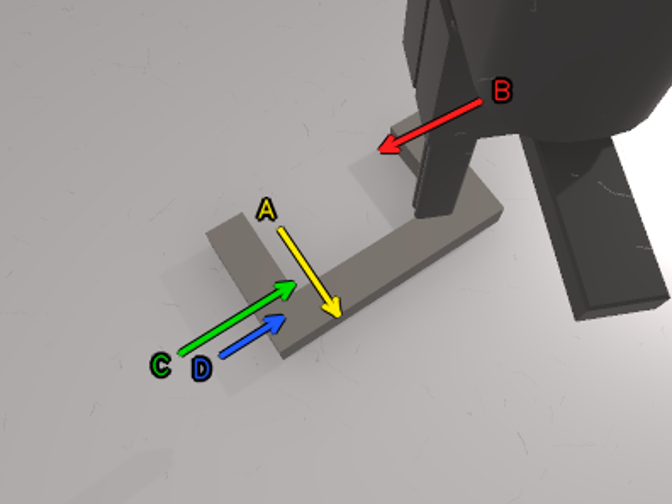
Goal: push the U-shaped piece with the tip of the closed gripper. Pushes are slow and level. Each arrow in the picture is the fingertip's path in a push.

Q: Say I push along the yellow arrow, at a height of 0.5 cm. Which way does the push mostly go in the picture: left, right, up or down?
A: down

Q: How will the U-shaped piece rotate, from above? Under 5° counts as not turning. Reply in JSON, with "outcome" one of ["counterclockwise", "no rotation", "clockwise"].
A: {"outcome": "counterclockwise"}
